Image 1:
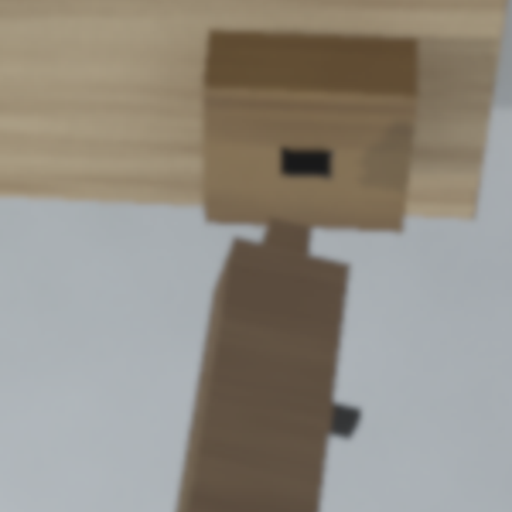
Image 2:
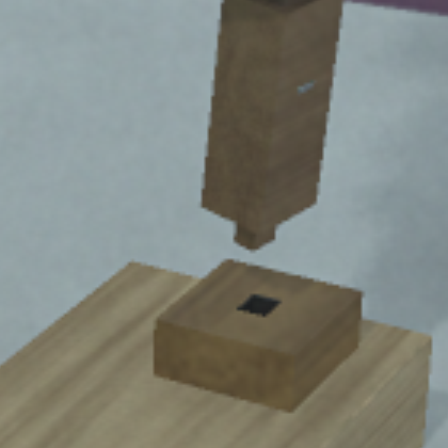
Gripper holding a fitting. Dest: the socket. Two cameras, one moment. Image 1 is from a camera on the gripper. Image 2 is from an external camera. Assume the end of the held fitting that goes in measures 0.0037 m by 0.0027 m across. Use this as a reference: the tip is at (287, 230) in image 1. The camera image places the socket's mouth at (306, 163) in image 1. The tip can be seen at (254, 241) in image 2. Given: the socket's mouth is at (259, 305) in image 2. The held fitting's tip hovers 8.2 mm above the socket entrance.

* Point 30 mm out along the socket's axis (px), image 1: (291, 451)
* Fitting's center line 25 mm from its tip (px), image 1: (247, 498)
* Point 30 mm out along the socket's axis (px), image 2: (272, 50)
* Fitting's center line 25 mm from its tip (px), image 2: (278, 36)
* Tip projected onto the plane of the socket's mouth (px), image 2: (250, 308)
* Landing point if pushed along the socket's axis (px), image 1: (291, 158)
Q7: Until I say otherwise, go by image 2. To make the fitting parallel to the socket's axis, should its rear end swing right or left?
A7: Left
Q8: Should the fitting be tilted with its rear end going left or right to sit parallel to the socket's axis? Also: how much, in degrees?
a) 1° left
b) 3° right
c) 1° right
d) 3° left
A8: d
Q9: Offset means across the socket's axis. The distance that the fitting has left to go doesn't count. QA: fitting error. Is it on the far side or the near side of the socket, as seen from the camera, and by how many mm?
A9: Near side, 1.0 mm
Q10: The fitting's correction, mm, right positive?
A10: 0.9 mm
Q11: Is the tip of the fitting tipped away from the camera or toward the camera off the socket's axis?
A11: Away
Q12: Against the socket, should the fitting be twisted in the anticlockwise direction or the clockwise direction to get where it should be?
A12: anticlockwise
